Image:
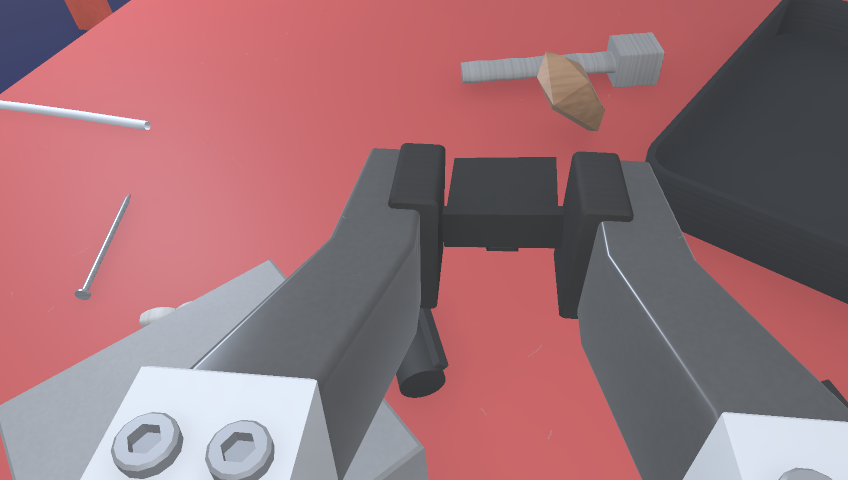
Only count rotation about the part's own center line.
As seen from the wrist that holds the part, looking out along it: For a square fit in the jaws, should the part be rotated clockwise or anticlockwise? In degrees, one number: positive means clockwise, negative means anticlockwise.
+6
